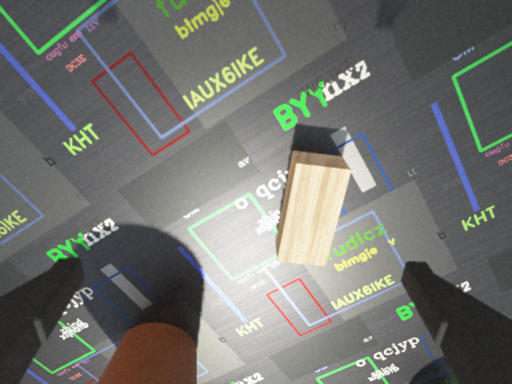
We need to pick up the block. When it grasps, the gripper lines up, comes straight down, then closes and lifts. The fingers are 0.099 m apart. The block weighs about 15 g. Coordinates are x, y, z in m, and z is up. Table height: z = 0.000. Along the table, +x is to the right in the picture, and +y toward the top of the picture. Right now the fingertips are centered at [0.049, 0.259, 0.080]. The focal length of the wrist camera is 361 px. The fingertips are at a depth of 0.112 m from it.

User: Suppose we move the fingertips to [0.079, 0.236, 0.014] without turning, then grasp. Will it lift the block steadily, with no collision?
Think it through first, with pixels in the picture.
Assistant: Open fingertips: [208, 220] and [403, 222]
Their height above the table: 0.014 m
Way in: clear.
The fingers overlap it by 0.003 m from their tips.
Width at the pads: 0.025 m
Once gripped, the pads press on it about 5° from head-on.
Weight: about 15 g
Center of mass: [309, 210], 0.003 m horizontally from the middle of where it's gripped
The pads can hold that.
Answer: Yes.

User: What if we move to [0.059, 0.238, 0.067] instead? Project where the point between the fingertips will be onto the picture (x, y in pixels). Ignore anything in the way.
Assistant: [272, 292]

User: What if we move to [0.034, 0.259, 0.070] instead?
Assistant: [200, 250]

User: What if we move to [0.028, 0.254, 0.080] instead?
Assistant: [178, 284]

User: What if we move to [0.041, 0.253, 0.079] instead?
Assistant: [221, 283]

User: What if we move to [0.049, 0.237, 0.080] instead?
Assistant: [245, 321]

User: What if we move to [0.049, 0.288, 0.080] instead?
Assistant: [243, 185]

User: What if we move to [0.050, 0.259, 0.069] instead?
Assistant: [249, 248]
